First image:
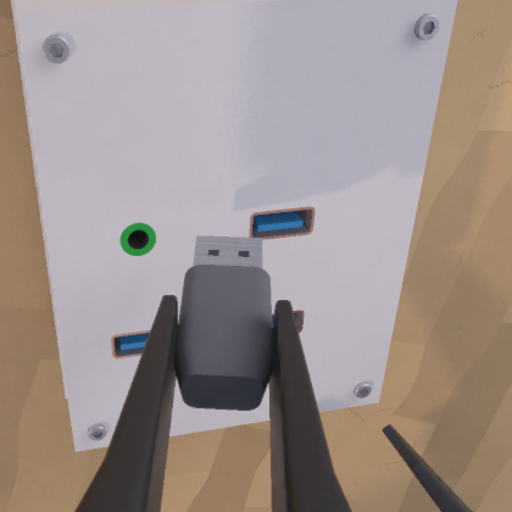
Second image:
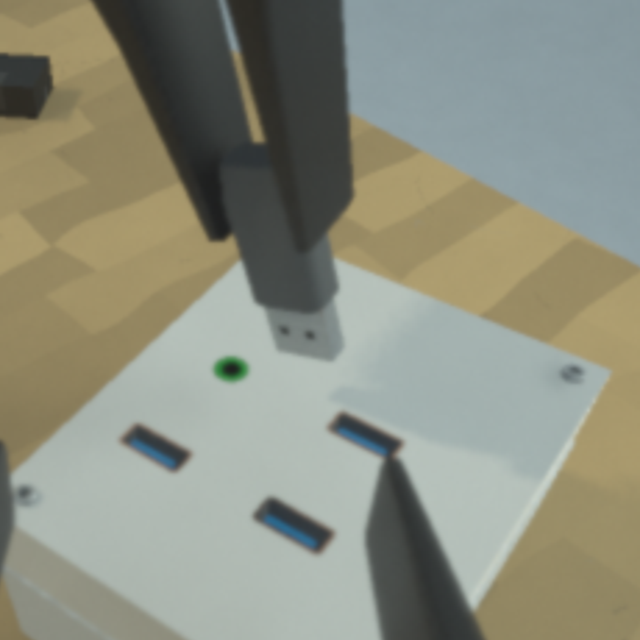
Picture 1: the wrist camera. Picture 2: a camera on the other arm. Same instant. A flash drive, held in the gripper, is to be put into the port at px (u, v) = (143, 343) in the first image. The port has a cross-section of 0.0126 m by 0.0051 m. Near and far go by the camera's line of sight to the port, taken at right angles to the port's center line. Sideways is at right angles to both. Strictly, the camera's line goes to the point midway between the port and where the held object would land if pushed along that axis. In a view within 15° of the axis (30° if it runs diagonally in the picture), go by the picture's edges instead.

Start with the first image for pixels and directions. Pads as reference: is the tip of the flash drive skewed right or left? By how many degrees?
0.0°
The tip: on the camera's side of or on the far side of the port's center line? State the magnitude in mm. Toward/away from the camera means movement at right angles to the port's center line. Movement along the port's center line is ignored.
20.5 mm to the camera's side
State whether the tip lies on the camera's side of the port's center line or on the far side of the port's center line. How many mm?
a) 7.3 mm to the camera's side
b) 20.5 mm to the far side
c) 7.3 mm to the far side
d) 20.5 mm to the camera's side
d
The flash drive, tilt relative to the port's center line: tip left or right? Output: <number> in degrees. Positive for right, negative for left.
+18.3
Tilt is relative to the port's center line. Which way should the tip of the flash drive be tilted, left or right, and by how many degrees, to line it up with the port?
Left, 18.3 degrees
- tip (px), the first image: (228, 246)
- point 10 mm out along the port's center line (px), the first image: (152, 370)
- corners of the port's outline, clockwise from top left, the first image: (113, 337), (171, 329), (172, 348), (115, 356)
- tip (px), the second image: (310, 349)
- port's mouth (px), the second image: (155, 447)
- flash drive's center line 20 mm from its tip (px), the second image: (285, 256)
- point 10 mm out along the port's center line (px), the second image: (153, 410)
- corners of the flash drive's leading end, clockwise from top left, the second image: (289, 336), (345, 347), (333, 363), (276, 351)
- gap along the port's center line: 11.6 mm
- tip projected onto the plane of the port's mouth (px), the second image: (303, 394)
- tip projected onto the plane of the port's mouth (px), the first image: (212, 220)
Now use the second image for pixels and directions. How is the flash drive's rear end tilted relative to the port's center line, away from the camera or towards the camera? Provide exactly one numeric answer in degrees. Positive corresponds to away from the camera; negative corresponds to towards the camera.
+4.3
